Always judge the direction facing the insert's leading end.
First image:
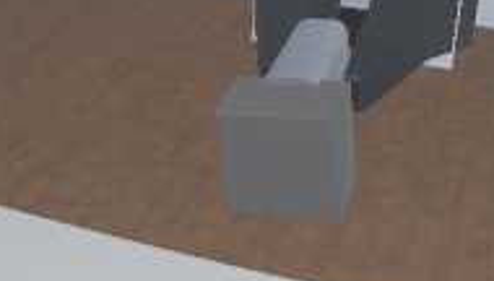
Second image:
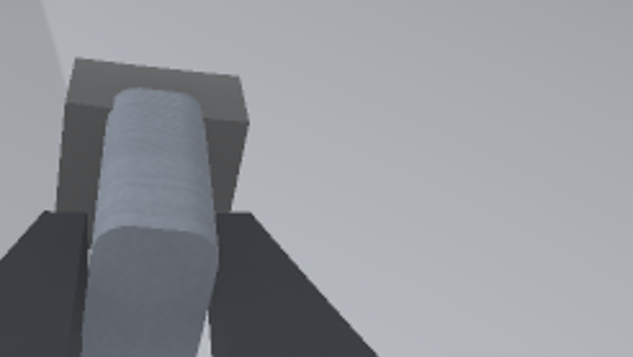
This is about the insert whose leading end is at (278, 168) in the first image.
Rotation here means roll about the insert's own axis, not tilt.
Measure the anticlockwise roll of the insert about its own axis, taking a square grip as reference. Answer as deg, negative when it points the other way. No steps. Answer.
7

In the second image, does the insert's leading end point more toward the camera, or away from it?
away

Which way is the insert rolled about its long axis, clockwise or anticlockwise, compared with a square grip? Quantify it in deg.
7 degrees anticlockwise
